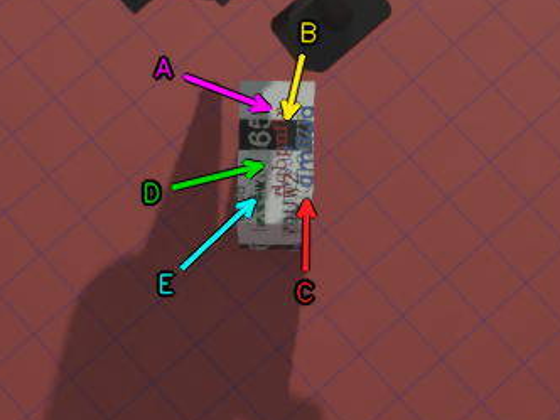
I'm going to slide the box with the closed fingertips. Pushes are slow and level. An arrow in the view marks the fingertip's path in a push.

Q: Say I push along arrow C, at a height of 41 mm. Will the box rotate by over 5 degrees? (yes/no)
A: yes
